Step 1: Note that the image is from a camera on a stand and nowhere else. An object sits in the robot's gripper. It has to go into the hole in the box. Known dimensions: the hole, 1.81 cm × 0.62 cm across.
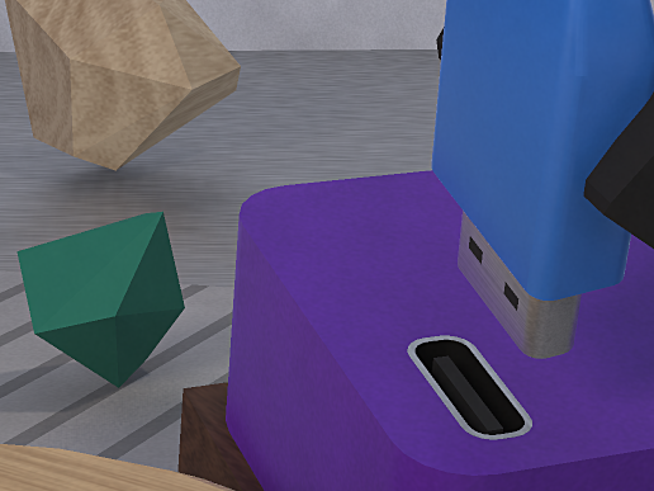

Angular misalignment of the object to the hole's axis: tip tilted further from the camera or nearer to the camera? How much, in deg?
9° further
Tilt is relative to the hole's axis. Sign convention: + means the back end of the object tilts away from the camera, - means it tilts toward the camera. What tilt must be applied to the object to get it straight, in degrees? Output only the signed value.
+9
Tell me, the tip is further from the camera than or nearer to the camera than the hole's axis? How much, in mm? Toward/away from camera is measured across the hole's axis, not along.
1.9 mm nearer
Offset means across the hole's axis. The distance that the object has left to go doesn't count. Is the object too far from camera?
No
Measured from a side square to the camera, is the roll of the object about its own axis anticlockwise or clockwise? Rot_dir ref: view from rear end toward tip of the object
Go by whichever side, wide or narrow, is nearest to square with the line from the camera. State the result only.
anticlockwise
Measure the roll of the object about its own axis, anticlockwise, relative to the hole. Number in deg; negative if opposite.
3
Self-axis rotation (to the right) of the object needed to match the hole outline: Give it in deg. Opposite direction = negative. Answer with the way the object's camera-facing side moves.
-3
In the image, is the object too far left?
No
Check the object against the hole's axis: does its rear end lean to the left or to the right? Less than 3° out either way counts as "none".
none
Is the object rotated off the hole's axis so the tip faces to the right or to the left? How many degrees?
1° right
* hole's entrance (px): (468, 386)
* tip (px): (514, 304)
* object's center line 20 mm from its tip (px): (535, 141)
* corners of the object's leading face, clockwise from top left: (450, 258), (500, 246), (581, 350), (529, 364)
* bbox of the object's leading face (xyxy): [450, 246, 581, 364]
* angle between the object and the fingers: 42°
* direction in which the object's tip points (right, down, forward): [-0.09, 0.72, 0.69]
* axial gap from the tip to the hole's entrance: 11.8 mm
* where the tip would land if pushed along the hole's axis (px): (499, 400)
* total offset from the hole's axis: 3.9 mm
